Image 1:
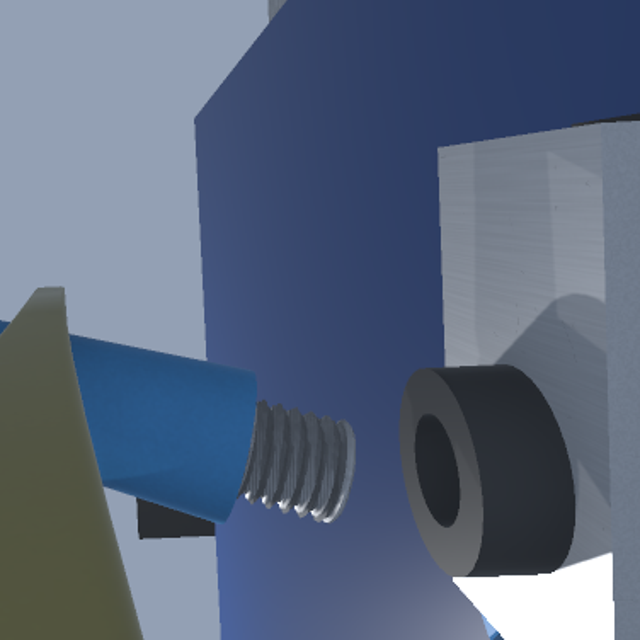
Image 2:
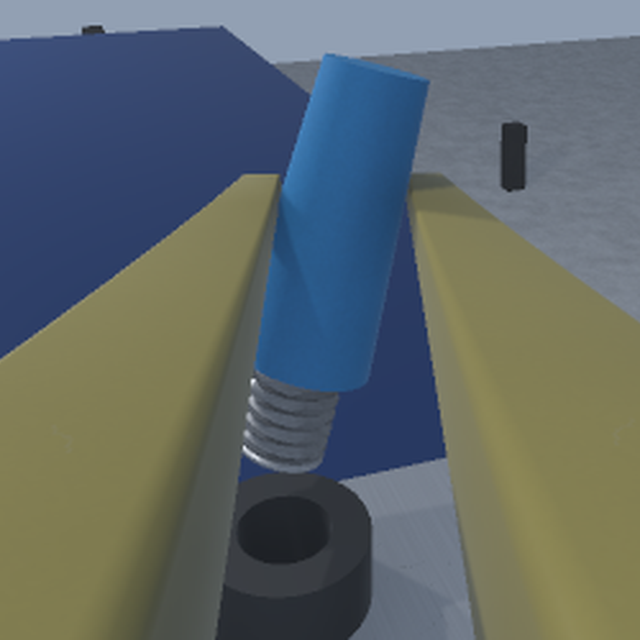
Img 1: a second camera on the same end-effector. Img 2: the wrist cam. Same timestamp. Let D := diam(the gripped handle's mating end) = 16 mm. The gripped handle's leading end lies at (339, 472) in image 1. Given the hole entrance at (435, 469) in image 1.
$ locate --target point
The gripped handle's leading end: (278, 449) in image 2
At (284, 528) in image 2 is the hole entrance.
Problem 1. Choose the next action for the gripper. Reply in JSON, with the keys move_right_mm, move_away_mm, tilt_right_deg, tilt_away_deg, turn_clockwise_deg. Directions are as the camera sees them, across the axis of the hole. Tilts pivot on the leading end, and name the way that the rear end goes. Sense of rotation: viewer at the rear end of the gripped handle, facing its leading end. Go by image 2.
{"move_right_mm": 0.7, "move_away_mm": -1.5, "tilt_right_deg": -15, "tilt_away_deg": -7, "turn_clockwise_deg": 0}
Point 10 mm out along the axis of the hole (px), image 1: (369, 472)
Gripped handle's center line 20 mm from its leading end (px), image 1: (211, 439)
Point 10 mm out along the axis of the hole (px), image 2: (283, 475)
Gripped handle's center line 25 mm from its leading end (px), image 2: (315, 307)
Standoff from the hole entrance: 14 mm
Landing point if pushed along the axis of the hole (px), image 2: (280, 522)
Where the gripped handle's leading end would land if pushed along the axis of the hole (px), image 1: (431, 467)
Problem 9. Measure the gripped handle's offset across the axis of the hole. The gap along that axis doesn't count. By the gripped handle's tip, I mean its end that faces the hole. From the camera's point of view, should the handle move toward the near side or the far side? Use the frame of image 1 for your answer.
Toward the near side.
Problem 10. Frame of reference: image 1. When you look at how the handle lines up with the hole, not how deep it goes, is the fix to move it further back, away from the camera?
No
